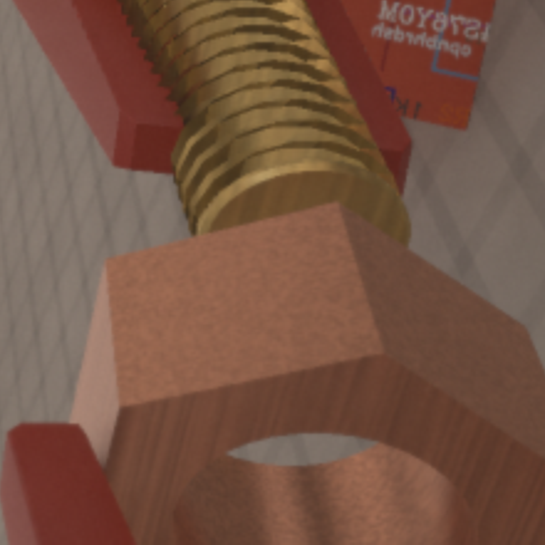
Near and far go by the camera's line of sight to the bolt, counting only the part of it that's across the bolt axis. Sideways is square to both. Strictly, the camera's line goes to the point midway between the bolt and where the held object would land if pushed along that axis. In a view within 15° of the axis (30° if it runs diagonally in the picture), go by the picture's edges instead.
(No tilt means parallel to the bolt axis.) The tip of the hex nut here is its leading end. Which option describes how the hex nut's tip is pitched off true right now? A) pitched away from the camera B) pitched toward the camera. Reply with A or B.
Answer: A
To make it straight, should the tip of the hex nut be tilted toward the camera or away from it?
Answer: The tip should be tilted 5° toward the camera.
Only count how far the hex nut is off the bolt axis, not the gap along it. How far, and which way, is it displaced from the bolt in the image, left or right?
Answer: 5.5 mm left
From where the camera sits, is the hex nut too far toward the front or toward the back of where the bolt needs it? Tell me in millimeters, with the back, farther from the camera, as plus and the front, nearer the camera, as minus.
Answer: -6.2 mm
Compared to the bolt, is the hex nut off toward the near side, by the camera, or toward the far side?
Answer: Toward the near side, 6.2 mm.
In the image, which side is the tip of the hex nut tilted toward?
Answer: Right
